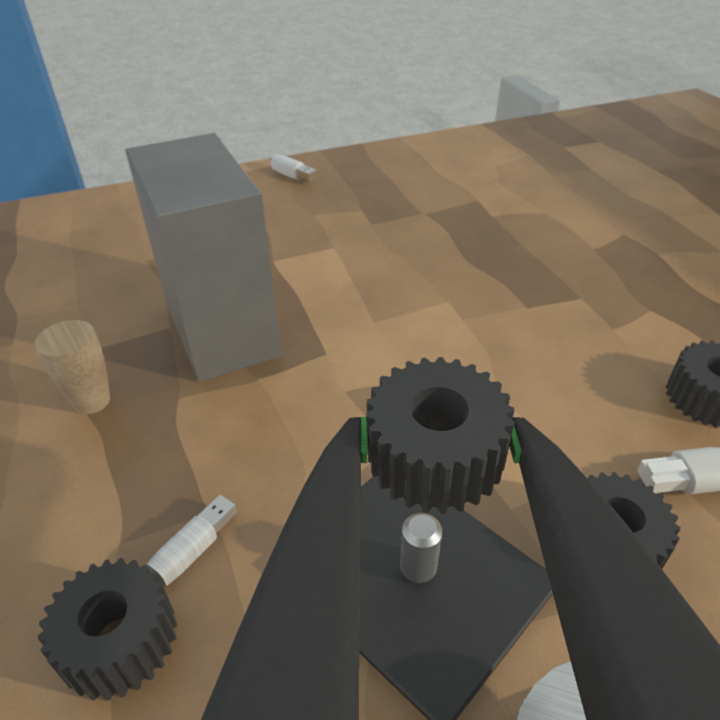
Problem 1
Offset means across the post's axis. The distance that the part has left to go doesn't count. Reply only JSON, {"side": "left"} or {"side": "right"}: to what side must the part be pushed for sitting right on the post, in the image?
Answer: {"side": "left"}
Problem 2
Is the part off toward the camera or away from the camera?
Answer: toward the camera
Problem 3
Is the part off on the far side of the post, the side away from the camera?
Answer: No
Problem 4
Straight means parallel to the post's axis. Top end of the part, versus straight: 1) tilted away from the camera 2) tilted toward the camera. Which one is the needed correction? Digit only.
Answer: 1
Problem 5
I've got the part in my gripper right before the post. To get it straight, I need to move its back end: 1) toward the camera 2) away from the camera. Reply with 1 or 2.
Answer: 2
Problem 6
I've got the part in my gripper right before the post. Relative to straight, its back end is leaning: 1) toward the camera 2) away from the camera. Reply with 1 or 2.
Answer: 1
